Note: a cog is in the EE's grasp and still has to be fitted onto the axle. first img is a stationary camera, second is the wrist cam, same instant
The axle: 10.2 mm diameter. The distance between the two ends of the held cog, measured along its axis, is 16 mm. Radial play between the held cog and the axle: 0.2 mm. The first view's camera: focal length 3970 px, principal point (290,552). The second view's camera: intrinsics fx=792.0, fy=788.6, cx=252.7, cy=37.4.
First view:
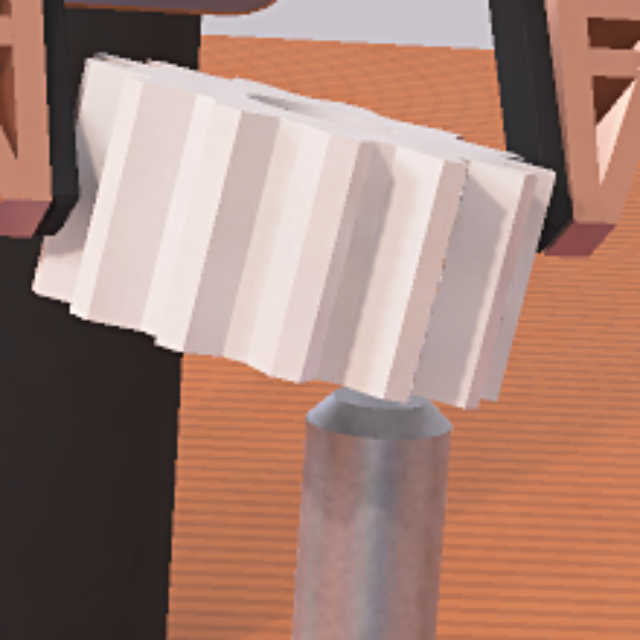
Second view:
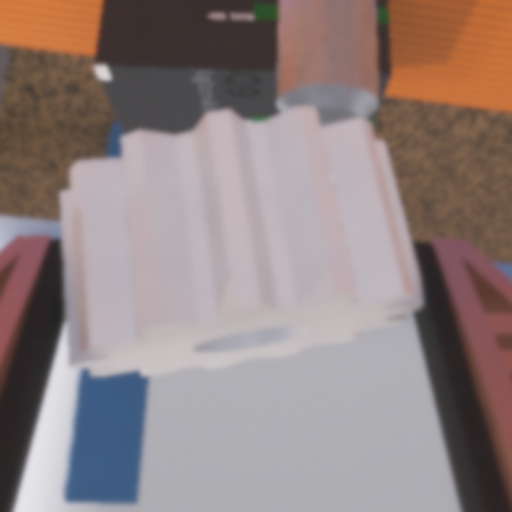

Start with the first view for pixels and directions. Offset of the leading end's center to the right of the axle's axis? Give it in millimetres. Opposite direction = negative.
-8

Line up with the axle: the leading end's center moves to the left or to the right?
right

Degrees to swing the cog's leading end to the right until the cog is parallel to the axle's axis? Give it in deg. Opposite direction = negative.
10

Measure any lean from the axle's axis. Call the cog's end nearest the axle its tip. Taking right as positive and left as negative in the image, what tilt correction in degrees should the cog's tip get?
10°

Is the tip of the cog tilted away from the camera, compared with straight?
No

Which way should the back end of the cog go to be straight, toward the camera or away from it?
Toward the camera, by 6°.

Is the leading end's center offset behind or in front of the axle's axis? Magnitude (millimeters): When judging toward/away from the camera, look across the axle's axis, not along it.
in front, 7 mm

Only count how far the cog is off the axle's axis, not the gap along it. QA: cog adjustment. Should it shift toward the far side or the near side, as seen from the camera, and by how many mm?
Far side, 7 mm
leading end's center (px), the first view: (264,341)
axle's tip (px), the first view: (380,397)
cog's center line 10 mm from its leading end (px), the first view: (300,197)
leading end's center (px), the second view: (225,175)
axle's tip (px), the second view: (327,120)
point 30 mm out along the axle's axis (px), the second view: (328,463)
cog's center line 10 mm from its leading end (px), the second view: (241,275)
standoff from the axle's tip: 5 mm
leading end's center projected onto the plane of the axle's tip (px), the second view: (228,129)
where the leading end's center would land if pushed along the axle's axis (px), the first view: (260,412)

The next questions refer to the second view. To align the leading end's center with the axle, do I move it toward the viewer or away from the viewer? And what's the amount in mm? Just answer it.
toward, 4 mm

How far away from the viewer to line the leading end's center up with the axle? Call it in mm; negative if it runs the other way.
-4
